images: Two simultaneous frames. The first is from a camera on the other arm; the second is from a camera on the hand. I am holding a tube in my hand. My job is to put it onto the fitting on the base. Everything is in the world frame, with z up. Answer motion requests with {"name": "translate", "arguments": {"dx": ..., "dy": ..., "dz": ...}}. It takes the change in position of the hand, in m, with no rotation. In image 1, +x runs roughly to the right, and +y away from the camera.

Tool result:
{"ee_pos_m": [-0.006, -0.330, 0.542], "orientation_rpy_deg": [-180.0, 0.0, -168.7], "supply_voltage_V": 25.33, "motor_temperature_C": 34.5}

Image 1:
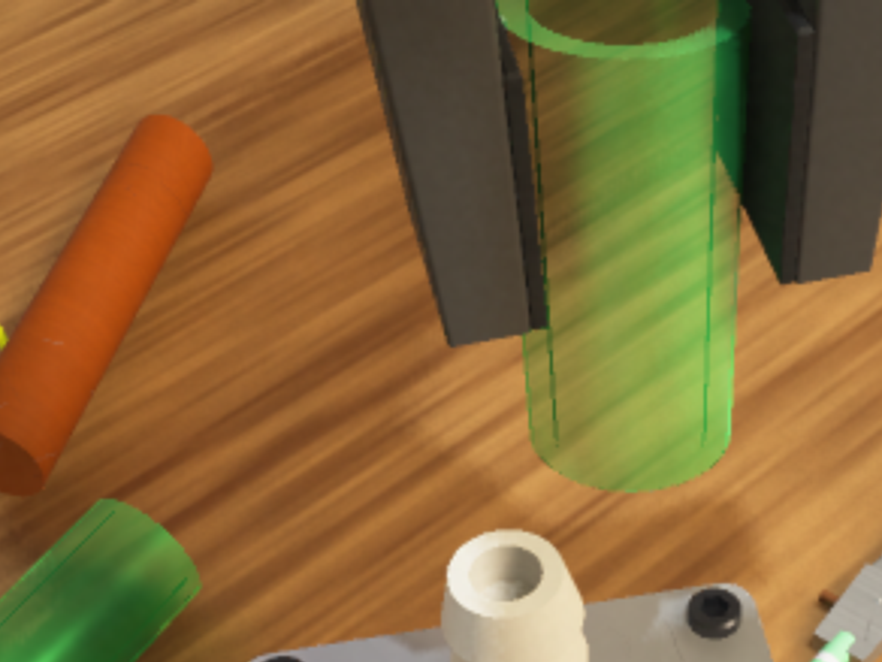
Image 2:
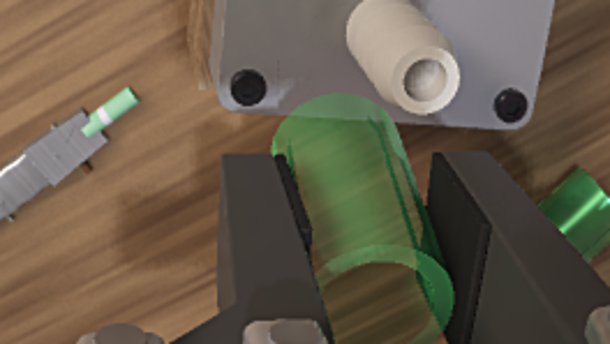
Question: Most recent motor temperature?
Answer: 34.5 C

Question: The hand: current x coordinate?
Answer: -0.006

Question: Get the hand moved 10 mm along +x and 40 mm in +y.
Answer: {"name": "translate", "arguments": {"dx": 0.010, "dy": 0.040, "dz": 0.000}}
